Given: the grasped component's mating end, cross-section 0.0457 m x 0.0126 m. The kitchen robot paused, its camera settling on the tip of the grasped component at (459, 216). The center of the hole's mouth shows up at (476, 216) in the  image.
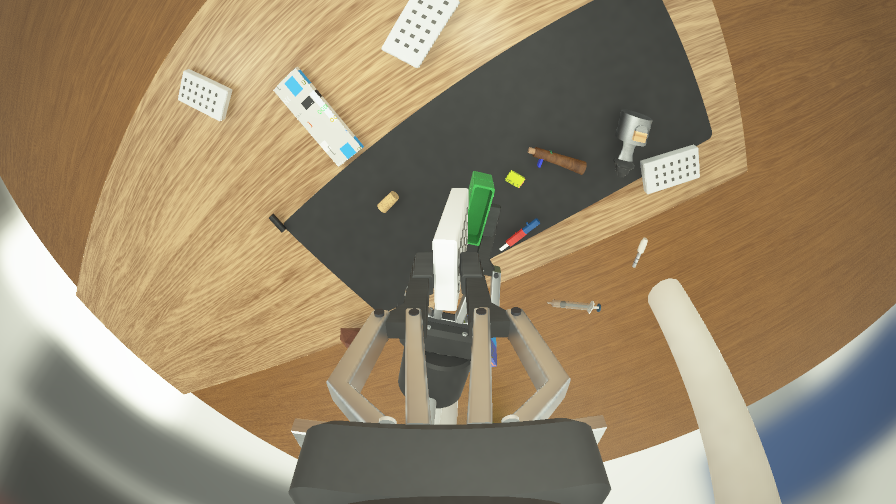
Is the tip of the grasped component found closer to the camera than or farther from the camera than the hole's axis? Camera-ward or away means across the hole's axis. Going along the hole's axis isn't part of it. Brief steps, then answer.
Tip at (459, 216), hole at (476, 216)
Gap along the axis ≈ 5.5 mm
Pushed straight in, it lands at (460, 213)
Its miss has a component of 3.1 px closer to the camera
Scale that way ≈ 1.2 px/mm
Offset = 3.1 / 1.2 = 2.6 mm
Final answer: Closer

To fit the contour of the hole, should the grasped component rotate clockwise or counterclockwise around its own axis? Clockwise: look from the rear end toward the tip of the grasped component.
Clockwise

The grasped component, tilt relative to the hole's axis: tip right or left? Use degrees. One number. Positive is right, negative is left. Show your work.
Tip at (459, 216)
50 mm back along its center line: (452, 247)
If it were straight, that would be at (458, 247)
The difference has a component of 5.6 px left
At about 1.6 px/mm, that's 5.6 / 1.6 = 3.5 mm
Its rear end leans asin(3.5 / 50) = 4° that way, so its tip points right
Final answer: +4
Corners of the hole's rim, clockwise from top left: (475, 186), (493, 190), (477, 244), (461, 240)
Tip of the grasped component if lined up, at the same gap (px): (476, 219)
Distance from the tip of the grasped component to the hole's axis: 13.1 mm
